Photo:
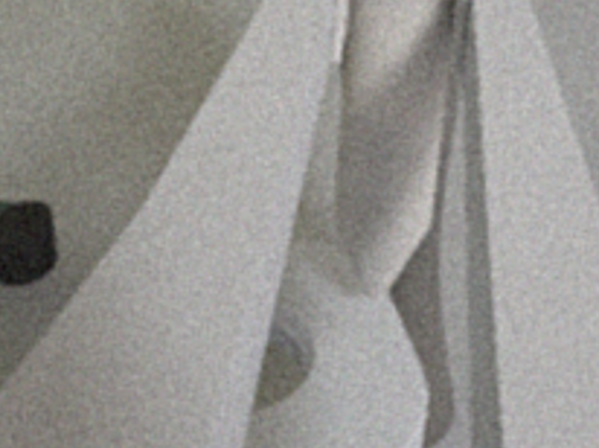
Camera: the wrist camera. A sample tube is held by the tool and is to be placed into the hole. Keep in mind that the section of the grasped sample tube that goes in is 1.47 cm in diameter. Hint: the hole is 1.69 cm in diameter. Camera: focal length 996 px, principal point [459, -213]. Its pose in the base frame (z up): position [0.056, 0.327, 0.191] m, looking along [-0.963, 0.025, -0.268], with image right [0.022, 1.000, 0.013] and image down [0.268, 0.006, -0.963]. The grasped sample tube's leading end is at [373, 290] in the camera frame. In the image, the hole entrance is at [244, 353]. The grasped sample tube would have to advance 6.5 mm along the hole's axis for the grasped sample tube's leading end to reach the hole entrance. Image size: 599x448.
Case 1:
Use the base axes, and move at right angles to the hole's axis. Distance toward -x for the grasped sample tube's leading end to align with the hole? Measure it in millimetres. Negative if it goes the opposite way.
-6.8

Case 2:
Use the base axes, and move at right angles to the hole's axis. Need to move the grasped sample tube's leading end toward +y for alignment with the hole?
no

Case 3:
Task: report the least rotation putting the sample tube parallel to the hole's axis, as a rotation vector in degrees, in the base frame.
[0, 0, 0]

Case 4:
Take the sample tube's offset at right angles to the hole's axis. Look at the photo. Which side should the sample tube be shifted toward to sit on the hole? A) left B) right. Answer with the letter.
A

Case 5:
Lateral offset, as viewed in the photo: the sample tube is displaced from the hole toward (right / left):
Right

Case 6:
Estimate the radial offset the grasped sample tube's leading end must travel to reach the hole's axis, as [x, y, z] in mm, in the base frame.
[6.8, -17.7, 1.9]

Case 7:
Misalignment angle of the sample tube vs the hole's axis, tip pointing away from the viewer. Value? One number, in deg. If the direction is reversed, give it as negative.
0

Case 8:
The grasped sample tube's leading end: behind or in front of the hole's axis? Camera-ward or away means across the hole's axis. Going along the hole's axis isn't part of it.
behind

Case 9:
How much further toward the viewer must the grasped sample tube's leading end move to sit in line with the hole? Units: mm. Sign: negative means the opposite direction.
5.8
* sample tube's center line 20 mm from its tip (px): [385, 173]
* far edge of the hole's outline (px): [251, 310]
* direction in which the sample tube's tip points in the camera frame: [-0.11, 0.97, 0.23]
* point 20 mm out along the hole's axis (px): [252, 234]
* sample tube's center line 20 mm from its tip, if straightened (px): [385, 173]
